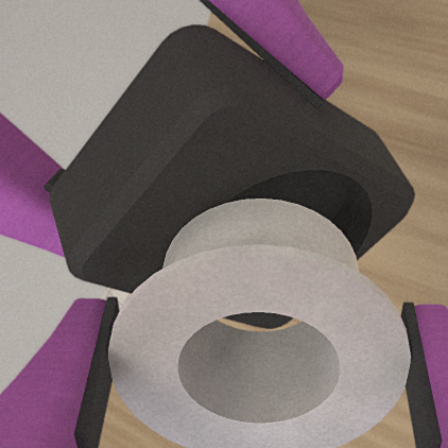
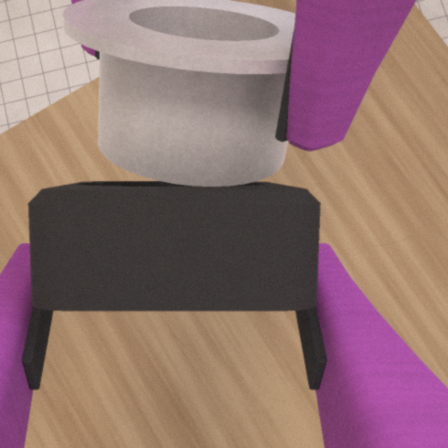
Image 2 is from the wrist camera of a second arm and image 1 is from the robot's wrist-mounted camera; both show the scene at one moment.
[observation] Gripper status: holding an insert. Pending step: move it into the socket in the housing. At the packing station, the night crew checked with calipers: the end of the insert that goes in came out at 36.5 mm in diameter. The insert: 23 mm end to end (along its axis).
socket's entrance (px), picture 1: [281, 245]
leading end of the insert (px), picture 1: [260, 280]
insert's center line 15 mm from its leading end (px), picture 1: [259, 336]
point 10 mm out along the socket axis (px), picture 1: [300, 284]
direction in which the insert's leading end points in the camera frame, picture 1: [0.02, -0.69, 0.73]
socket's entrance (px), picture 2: [171, 183]
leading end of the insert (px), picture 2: [191, 146]
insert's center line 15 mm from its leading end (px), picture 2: [199, 68]
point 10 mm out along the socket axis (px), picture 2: [171, 134]
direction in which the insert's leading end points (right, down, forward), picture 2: [-0.08, 0.84, 0.54]
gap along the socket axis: 7.4 mm
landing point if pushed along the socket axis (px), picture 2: [191, 184]
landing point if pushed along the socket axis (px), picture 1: [247, 251]
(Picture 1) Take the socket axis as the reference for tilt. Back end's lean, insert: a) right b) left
b
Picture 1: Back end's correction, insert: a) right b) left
a
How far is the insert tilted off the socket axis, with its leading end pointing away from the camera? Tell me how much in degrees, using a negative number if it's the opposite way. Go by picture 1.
18.0
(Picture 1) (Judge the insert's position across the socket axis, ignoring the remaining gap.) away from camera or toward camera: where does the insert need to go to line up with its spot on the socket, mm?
away from camera, 3.0 mm
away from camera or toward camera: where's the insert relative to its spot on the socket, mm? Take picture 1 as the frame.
toward camera, 3.0 mm
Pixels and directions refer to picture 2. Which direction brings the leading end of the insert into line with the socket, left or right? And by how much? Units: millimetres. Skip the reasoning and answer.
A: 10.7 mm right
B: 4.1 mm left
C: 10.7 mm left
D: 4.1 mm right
B
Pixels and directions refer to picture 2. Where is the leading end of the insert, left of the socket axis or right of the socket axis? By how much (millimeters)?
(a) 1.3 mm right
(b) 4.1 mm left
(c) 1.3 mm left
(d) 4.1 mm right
d
